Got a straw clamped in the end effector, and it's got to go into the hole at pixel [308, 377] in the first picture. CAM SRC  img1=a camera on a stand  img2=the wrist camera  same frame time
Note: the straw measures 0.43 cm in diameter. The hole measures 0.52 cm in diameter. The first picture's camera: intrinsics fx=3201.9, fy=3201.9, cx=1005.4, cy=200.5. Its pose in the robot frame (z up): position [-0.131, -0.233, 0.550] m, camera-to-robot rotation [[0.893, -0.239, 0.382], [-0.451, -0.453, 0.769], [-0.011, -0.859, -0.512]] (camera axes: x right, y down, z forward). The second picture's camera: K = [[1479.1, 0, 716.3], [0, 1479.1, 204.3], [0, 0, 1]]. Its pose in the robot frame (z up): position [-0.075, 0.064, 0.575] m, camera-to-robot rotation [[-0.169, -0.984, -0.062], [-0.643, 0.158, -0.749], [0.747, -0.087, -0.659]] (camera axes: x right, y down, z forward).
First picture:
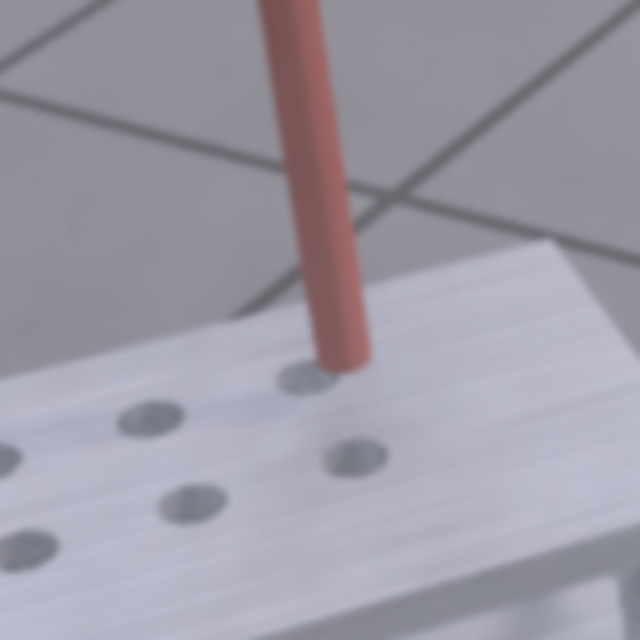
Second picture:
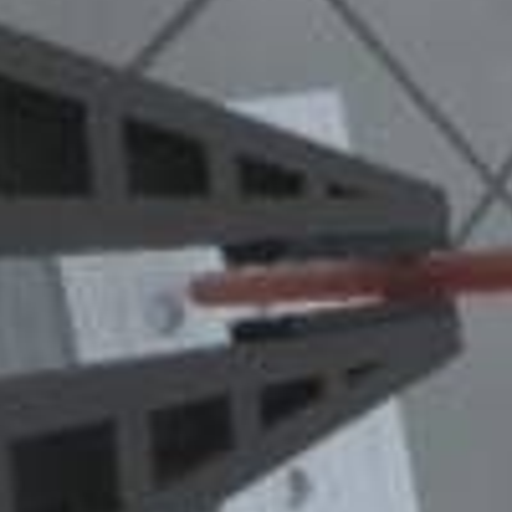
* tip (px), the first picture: (344, 358)
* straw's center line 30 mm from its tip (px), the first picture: (290, 13)
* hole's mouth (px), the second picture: (163, 316)
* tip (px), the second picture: (204, 290)
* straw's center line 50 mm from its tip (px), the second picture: (475, 271)
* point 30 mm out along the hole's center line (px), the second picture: (307, 305)
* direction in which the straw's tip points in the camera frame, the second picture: [-0.75, 0.07, 0.66]
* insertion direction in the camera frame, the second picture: [-0.75, 0.09, 0.66]
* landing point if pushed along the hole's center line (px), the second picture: (190, 291)
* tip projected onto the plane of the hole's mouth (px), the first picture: (349, 394)

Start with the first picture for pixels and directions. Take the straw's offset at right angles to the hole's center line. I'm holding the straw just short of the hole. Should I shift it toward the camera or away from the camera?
I should shift it away from the camera.

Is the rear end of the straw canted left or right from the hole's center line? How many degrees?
left, 1°
